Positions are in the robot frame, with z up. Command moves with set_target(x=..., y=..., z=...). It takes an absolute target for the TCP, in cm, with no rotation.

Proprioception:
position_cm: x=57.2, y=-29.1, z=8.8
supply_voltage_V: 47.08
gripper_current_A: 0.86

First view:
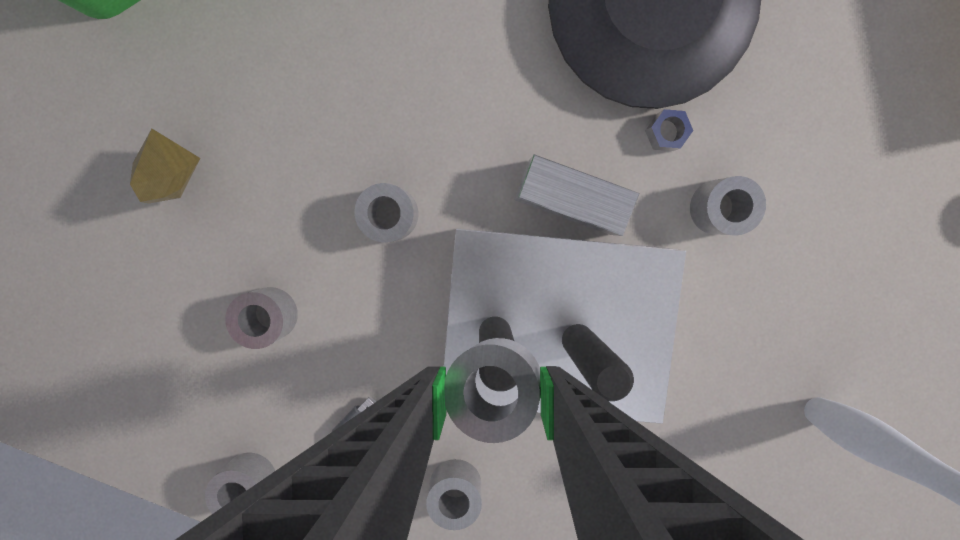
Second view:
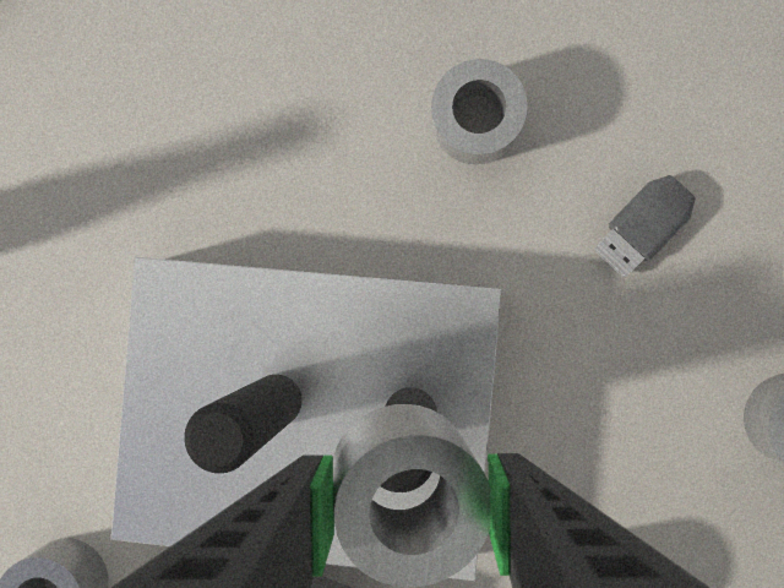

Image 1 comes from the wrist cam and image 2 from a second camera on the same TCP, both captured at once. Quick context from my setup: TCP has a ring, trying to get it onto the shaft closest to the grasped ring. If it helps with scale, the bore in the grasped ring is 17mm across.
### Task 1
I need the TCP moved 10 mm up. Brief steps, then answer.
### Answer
Now at x=57.2, y=-29.1, z=8.8
Move by x=0.0, y=0.0, z=1.0
x: 57.2 + 0.0 = 57.2
y: -29.1 + 0.0 = -29.1
z: 8.8 + 1.0 = 9.8
=> set_target(x=57.2, y=-29.1, z=9.8)
